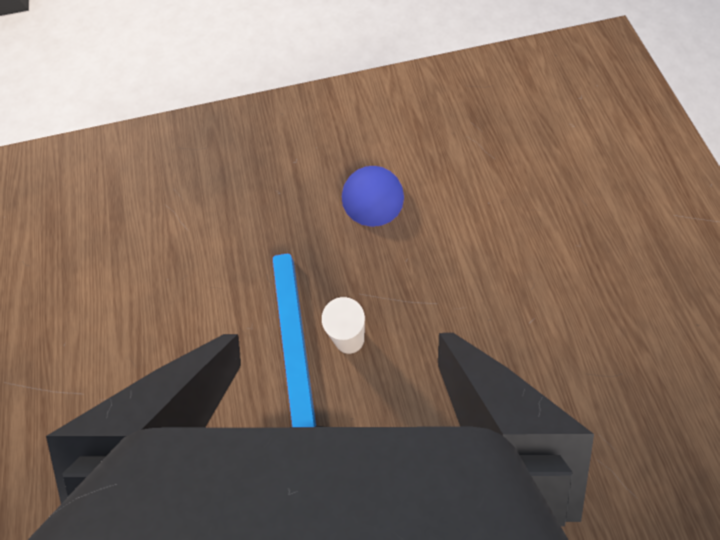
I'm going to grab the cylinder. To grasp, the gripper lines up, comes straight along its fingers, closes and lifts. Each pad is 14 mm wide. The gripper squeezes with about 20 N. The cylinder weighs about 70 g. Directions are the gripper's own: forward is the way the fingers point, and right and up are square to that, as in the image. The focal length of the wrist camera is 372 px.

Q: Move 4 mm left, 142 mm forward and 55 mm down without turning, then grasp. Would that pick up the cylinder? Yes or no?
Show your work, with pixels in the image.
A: Open fingertips: (296, 337) and (396, 336)
Their height above the table: 65 mm
Way in: clear.
The fingers overlap it by 28 mm from their tips.
Width at the pads: 29 mm
Once gripped, the pads press on it about 5° from head-on.
Weight: about 70 g
Center of mass: (346, 329)
The pads can hold that.
Answer: Yes

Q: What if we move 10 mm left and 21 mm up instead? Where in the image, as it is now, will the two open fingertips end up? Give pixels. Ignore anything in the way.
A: (210, 300) and (414, 298)

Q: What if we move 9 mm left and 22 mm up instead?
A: (211, 297) and (416, 296)

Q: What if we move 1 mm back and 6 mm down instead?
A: (240, 363) and (438, 362)

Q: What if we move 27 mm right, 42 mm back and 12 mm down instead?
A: (286, 446) and (552, 445)

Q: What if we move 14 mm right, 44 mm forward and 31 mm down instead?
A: (296, 367) and (445, 366)

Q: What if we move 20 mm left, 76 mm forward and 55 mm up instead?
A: (240, 205) and (380, 204)

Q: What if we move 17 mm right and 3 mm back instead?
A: (279, 352) and (481, 351)

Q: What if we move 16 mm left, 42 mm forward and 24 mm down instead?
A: (239, 358) and (391, 357)
